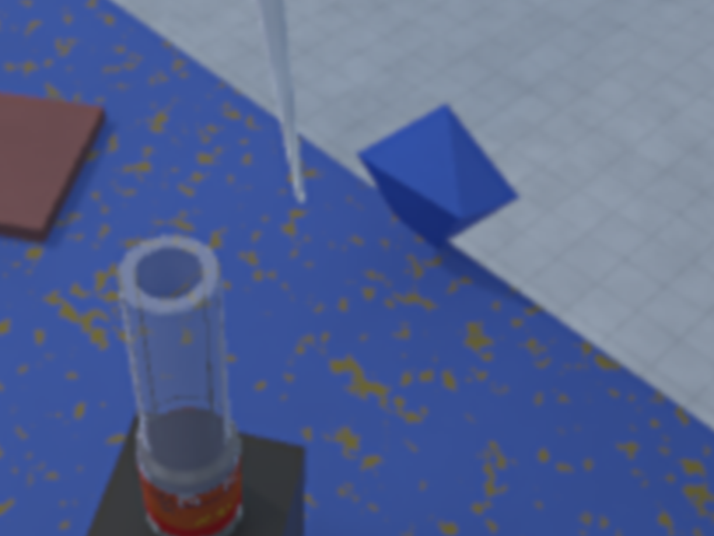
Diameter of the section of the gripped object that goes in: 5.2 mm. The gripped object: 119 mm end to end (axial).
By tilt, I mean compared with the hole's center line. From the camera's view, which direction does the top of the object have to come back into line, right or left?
Right

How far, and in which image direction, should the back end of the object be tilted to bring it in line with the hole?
7° to the right

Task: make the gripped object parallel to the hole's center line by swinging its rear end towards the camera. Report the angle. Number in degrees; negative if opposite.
+20

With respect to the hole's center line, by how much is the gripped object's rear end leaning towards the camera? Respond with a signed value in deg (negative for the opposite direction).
-20

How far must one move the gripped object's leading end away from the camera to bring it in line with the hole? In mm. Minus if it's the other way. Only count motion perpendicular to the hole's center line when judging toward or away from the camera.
-4.5
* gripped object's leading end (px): (301, 200)
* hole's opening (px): (168, 272)
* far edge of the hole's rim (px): (169, 247)
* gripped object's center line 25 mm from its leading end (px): (276, 44)
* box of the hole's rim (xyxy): [133, 247, 203, 299]
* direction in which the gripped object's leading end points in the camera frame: [0.17, 0.88, 0.44]

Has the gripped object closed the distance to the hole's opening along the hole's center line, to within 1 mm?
no
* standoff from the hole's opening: 10.2 mm
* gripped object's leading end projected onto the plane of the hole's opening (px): (300, 245)
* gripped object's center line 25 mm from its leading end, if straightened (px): (303, 70)
